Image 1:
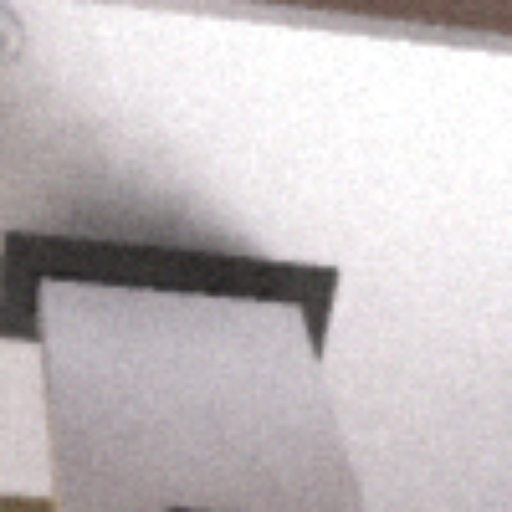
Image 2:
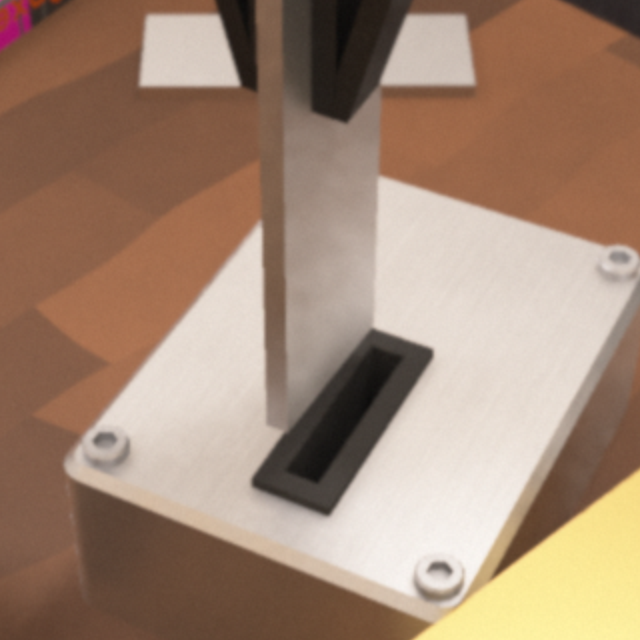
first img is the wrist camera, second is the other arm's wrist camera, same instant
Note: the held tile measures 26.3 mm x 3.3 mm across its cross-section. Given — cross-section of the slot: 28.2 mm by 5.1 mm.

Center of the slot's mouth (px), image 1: (165, 307)
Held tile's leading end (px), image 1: (168, 305)
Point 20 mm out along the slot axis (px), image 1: (172, 413)
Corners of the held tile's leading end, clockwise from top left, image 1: (41, 278), (298, 303), (291, 331), (37, 307)
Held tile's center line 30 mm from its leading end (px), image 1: (203, 470)
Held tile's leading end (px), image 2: (322, 374)
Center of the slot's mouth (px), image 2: (346, 411)
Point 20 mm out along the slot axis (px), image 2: (349, 307)
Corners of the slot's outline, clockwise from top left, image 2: (372, 344), (403, 355), (318, 482), (284, 470)
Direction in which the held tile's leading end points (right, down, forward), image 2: [0.01, 0.75, 0.66]
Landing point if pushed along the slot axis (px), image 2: (321, 404)
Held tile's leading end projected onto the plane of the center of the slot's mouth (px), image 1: (166, 275)

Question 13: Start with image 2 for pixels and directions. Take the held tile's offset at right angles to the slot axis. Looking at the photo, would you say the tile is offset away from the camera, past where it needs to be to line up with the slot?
Yes

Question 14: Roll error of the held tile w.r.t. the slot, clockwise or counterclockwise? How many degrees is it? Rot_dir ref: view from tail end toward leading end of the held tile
Clockwise, 1°

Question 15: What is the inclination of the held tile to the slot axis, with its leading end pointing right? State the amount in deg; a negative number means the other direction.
1

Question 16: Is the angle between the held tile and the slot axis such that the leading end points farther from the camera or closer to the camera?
Closer

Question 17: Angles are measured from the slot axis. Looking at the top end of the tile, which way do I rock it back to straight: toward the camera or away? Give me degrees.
Toward the camera, 4°

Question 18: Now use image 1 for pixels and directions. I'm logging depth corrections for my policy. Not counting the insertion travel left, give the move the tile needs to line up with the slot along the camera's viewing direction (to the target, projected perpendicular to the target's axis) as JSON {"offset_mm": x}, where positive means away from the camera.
{"offset_mm": 3.7}

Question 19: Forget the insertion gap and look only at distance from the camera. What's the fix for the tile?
Move it away from the camera.
